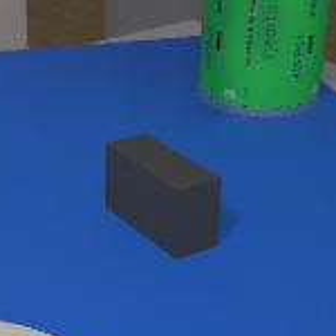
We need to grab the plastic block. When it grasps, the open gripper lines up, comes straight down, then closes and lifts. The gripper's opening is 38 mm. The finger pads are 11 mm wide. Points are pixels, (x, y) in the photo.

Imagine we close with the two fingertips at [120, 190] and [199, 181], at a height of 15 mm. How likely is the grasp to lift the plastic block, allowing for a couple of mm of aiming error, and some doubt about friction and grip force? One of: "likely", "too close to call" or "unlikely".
too close to call
